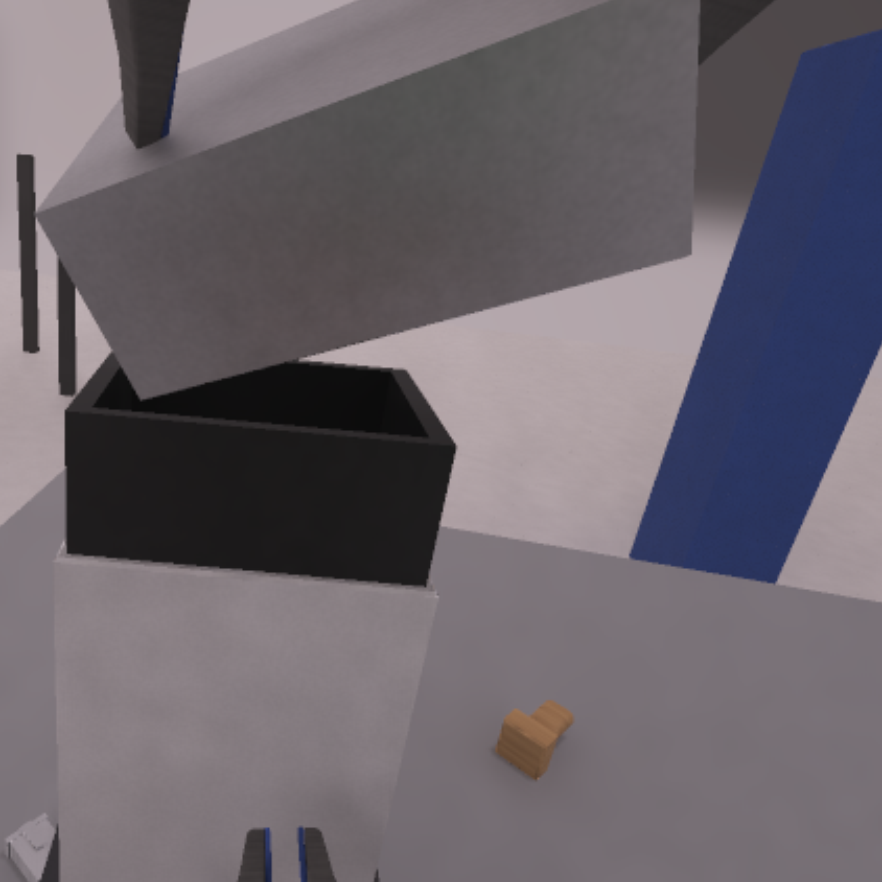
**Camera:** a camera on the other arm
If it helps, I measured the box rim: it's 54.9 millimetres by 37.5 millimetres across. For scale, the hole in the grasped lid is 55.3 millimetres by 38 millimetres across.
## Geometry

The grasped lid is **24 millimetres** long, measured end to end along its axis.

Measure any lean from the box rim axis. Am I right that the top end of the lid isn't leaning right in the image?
Yes
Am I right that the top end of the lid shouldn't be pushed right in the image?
No
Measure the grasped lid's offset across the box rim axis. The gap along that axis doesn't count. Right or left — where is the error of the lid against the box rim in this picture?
Right
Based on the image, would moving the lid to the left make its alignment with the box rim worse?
No
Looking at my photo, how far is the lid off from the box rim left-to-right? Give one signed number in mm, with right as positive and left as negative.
+13.5 mm
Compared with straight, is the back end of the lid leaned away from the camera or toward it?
Toward the camera
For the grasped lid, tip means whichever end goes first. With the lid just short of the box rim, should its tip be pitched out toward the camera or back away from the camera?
Out toward the camera
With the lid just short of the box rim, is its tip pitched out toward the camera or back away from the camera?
Back away from the camera
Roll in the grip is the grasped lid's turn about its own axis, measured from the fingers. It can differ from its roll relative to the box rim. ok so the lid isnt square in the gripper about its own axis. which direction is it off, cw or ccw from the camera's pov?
cw
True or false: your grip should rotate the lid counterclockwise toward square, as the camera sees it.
True
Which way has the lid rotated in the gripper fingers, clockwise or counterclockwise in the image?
Clockwise
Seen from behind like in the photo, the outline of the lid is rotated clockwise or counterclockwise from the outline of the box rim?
clockwise
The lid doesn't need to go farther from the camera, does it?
Yes, it does.
